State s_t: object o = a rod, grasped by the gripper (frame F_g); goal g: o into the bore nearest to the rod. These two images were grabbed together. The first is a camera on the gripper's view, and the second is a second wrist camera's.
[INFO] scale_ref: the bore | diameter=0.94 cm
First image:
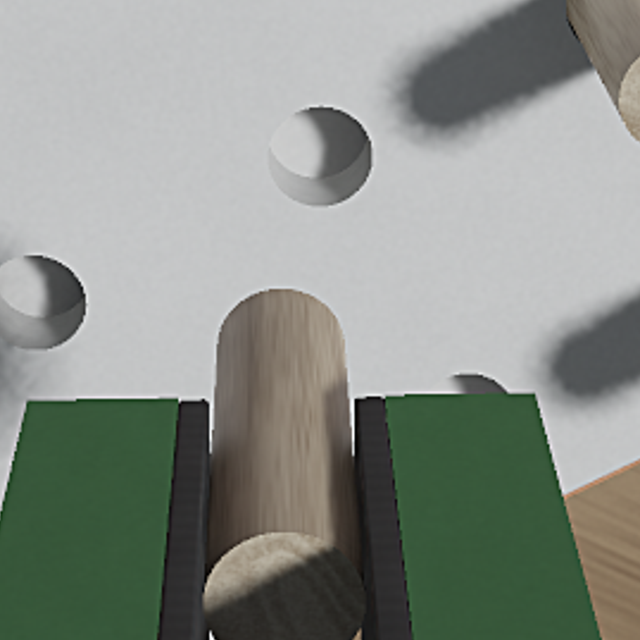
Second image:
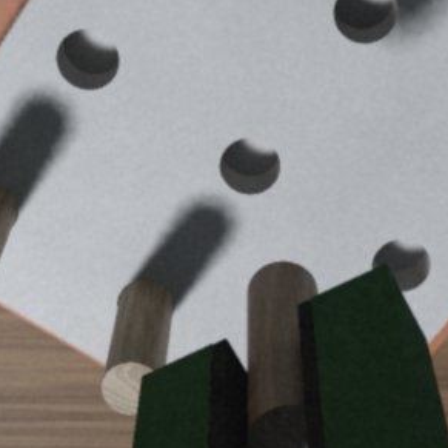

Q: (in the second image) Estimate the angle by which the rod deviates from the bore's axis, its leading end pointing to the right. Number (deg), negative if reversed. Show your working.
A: Leading end at [282, 293]
30 mm back along its center line: [289, 418]
If it were straight, that would be at [285, 419]
The difference has a component of 3.7 px to the right
At about 9.32 px/mm, that's 3.7 / 9.32 = 0.4 mm
Its rear end leans asin(0.4 / 30) = 1° that way, so its leading end points to the left
So: -1
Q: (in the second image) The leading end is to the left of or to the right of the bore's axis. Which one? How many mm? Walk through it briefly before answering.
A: Leading end at [282, 293], bore at [250, 166]
Gap along the axis ≈ 44.7 mm
Pushed straight in, it lands at [279, 162]
Its miss has a component of 29.5 px to the right
Scale that way ≈ 6.46 px/mm
Offset = 29.5 / 6.46 = 4.6 mm
So: 4.6 mm right
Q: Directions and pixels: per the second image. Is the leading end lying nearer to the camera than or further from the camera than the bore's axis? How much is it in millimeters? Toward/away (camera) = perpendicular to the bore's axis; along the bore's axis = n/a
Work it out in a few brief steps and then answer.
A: The second image: leading end at [282, 293], bore at [250, 166]
The first image: leading end at [280, 347], bore at [320, 157]
Let g be the gap along the axis, d the offset away from the second image's camera, and s the offset to the right in the second image
s ≈ 4.6 mm
In the second image it looks 15.8 mm out along the axis: 0.37 g + 0.93 d - 0.03 s = 15.8
In the first image it looks 12.9 mm out along the axis: 0.33 g - 0.79 d - 0.51 s = 12.9
Solving: g = 44.7 mm, d = -0.6 mm
So: 0.6 mm nearer
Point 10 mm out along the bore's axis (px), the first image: [324, 195]
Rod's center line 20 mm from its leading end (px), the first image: [282, 481]
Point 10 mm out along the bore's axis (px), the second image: [249, 191]
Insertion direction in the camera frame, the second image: [0.01, -0.46, 0.89]
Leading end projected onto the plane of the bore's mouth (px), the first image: [271, 141]
